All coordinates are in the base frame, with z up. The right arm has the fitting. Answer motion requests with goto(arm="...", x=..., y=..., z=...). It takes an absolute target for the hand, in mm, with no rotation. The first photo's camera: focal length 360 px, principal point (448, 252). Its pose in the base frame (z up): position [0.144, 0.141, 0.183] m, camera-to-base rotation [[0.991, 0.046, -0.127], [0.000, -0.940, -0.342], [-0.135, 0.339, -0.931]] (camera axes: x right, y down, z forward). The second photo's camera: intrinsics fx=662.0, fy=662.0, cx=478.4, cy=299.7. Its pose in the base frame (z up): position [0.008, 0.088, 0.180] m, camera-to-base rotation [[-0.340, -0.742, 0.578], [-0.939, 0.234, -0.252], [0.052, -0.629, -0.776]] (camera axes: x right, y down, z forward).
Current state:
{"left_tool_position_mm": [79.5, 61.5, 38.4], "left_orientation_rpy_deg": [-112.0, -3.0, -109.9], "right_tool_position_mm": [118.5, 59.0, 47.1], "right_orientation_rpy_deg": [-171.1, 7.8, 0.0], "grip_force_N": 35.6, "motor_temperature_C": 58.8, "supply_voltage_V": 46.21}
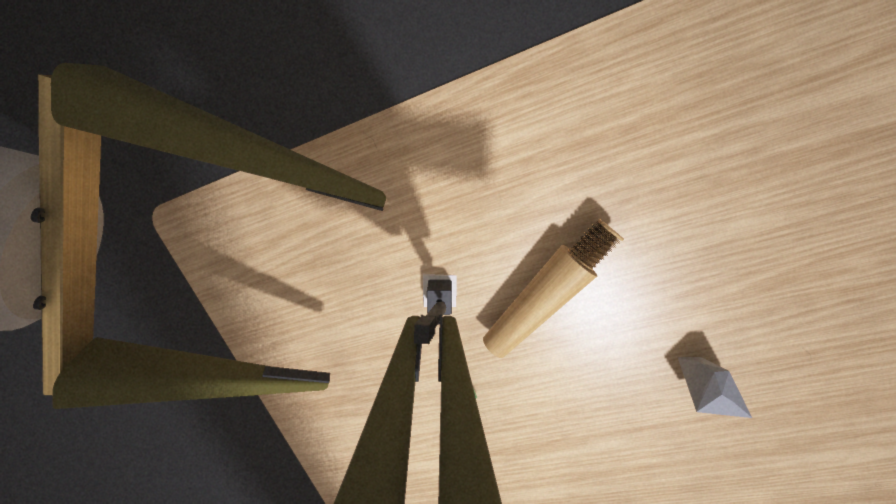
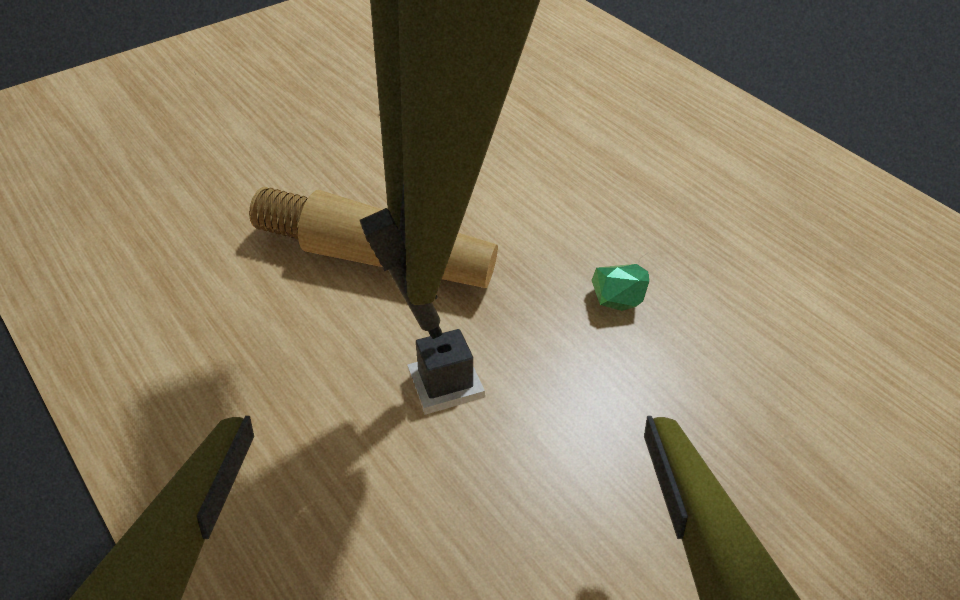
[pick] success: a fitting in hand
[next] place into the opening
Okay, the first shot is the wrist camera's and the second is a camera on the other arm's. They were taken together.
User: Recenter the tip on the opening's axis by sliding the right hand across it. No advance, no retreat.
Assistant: goto(arm="right", x=116.8, y=57.4, z=47.3)
